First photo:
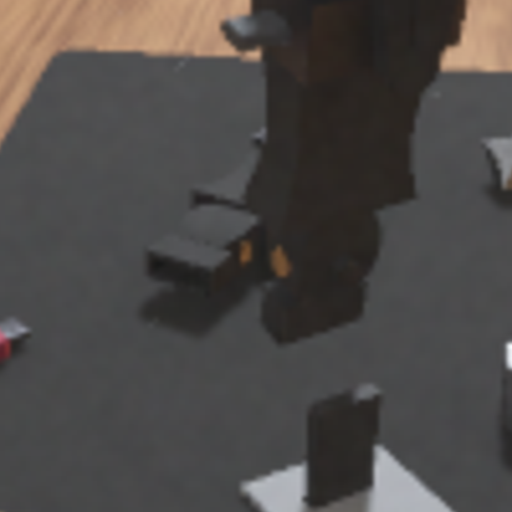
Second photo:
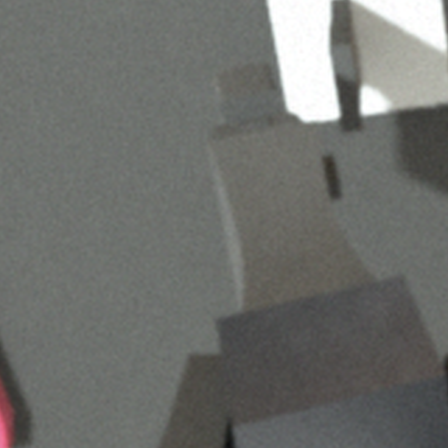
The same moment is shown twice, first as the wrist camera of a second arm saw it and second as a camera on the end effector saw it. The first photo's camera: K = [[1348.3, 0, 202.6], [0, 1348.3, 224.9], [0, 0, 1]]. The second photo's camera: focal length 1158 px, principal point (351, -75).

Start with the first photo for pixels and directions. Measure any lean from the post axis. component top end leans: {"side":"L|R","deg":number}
{"side":"R","deg":4}
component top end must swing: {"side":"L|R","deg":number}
{"side":"L","deg":4}
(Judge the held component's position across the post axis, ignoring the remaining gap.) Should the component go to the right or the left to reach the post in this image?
The right
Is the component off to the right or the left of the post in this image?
The left
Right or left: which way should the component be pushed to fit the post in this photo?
It should be pushed to the right.
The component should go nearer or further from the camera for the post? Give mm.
Nearer, 12 mm.
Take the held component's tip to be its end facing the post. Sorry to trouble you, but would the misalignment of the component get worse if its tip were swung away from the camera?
Yes
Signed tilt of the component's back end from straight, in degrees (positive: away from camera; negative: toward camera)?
-11°
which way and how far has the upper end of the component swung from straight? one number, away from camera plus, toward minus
-11°
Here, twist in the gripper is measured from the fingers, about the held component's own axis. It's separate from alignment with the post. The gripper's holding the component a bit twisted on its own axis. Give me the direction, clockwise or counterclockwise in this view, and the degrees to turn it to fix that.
Clockwise, 8°
